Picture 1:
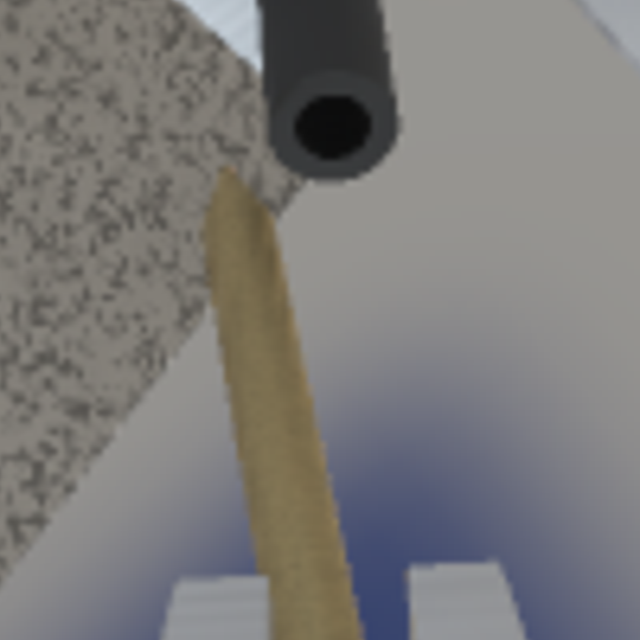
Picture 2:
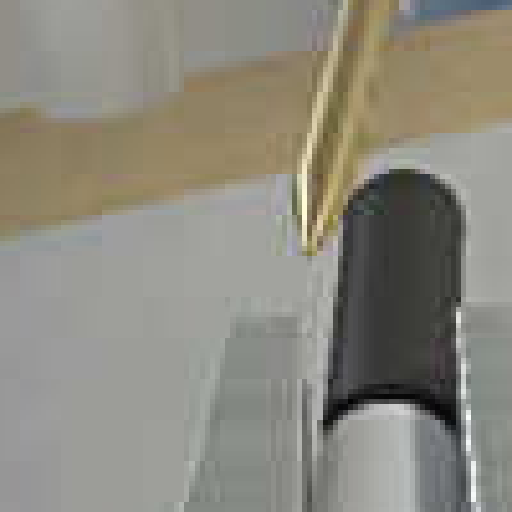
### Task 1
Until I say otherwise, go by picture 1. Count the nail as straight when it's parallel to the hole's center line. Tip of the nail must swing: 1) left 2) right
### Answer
2
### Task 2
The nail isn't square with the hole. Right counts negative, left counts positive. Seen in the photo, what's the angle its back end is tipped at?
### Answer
-5°
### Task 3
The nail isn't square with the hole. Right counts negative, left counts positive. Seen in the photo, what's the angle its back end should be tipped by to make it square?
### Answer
5°
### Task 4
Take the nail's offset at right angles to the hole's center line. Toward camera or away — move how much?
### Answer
2.1 mm toward the camera.
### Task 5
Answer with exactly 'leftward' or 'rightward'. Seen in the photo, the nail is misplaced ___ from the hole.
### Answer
leftward
